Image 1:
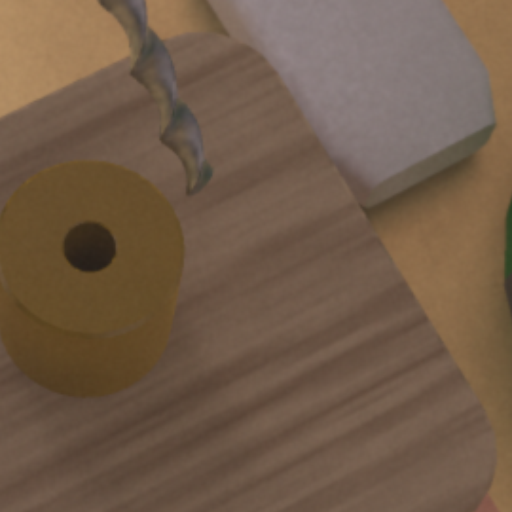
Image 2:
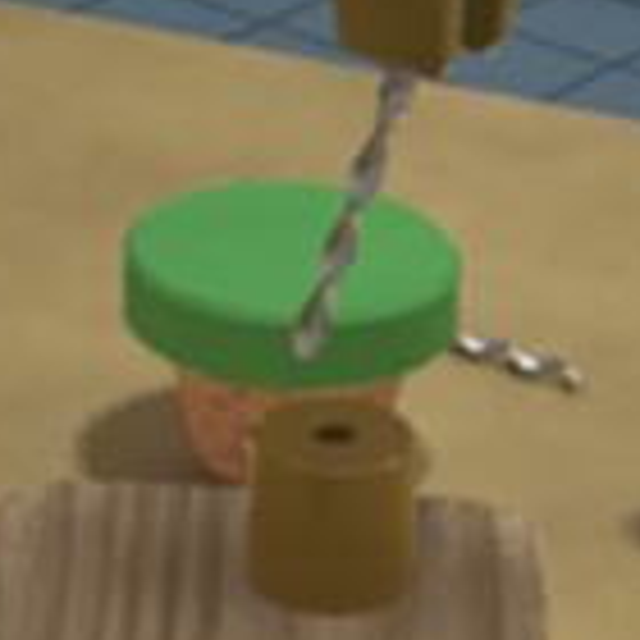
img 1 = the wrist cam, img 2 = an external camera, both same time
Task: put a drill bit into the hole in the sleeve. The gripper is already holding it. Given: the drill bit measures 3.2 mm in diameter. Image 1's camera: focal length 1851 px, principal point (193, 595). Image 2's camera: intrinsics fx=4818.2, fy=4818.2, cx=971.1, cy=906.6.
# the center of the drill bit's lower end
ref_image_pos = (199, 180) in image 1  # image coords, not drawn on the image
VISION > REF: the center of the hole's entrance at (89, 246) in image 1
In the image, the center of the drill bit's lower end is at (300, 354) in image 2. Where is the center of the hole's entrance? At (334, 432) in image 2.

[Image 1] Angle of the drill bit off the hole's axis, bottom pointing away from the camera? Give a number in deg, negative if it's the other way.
-7.7
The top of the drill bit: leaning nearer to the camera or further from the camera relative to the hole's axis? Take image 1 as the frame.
further
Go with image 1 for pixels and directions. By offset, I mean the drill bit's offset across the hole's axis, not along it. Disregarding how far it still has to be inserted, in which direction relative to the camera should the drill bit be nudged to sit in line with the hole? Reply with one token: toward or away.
toward
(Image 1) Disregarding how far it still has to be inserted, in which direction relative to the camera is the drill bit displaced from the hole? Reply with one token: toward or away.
away
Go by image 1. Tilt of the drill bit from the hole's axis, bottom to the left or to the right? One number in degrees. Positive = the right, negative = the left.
+20.1
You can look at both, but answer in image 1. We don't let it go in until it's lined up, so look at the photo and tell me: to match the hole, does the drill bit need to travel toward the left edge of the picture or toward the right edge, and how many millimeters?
Toward the left edge, 8 mm
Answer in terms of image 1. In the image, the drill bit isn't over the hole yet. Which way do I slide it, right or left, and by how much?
Left, 8 mm
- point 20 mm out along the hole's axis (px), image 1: (97, 140)
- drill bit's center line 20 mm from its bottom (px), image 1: (129, 18)
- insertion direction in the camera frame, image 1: [-0.08, 0.21, 0.97]
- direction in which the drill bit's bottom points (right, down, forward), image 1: [0.25, 0.37, 0.90]
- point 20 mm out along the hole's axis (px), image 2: (340, 245)
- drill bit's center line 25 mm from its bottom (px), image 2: (390, 110)
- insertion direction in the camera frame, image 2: [-0.10, 0.85, 0.52]
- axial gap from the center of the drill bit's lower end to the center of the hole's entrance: 12 mm
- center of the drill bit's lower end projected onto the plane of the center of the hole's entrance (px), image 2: (297, 466)
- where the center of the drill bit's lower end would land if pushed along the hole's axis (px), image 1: (187, 241)
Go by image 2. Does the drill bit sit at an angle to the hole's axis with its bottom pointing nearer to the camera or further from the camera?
nearer
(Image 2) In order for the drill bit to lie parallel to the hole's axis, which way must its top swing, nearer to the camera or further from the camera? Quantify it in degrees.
nearer, 12.1°
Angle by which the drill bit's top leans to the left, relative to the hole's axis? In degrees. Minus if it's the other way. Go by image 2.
-17.8
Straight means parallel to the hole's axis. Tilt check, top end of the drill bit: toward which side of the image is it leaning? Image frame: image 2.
Right
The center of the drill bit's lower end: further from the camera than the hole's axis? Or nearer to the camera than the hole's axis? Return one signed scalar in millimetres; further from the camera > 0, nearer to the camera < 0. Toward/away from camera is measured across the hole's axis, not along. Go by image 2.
-8
